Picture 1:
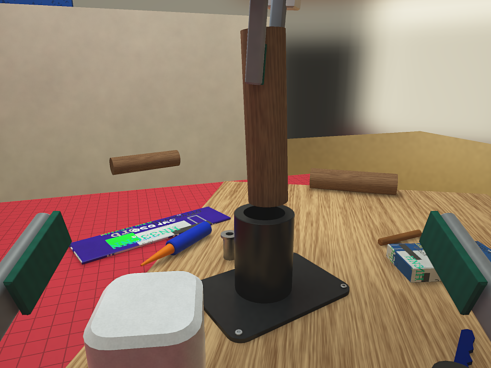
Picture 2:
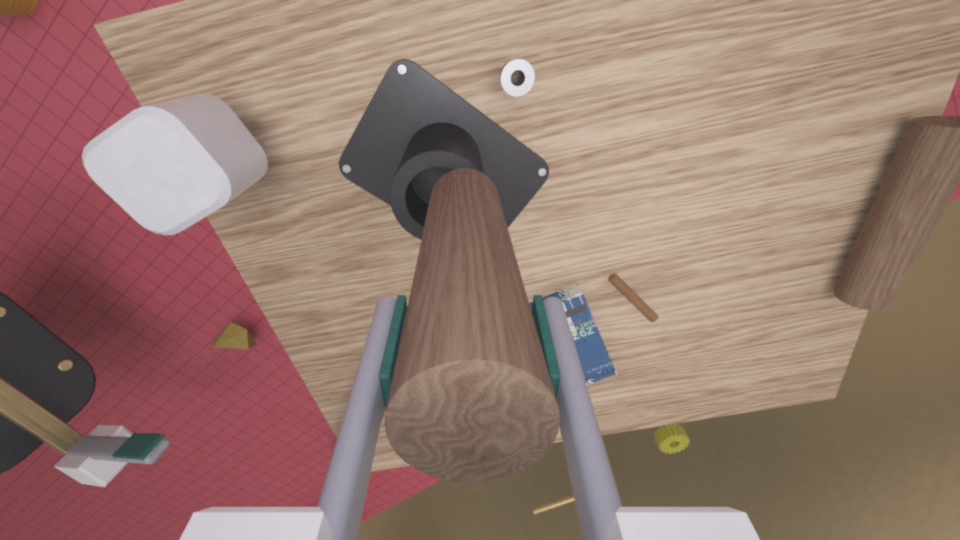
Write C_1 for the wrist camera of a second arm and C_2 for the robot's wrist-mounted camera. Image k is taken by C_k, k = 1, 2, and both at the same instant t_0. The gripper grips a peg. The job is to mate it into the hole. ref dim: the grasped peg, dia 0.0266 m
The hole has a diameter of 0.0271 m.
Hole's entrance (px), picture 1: (264, 212)
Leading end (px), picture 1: (268, 200)
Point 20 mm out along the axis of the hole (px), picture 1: (264, 182)
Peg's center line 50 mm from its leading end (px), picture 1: (265, 125)
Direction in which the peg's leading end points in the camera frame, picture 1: [0.05, 0.96, 0.28]
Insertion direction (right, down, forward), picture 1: [0.00, 0.96, 0.29]
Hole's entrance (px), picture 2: (439, 200)
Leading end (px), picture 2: (464, 202)
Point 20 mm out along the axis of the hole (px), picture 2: (437, 220)
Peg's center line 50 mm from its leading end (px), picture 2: (466, 261)
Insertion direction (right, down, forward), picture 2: [-0.03, -0.50, 0.86]
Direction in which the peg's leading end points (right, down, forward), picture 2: [-0.02, -0.46, 0.89]
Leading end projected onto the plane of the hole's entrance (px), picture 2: (464, 197)
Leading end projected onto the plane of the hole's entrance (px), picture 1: (268, 207)

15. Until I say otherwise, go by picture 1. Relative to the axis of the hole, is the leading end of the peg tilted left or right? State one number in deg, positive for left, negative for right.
-3

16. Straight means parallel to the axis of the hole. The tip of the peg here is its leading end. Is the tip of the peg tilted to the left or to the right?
The tip is tilted to the right.

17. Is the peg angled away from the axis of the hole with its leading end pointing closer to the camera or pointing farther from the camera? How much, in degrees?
0 degrees

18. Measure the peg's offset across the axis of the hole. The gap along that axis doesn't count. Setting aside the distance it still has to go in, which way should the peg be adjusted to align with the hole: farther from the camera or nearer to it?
Nearer

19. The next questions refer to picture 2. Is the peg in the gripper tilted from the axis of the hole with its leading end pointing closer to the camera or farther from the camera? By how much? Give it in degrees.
Farther, 3 degrees

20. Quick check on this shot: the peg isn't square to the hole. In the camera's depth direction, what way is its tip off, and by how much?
Away from the camera, 3°
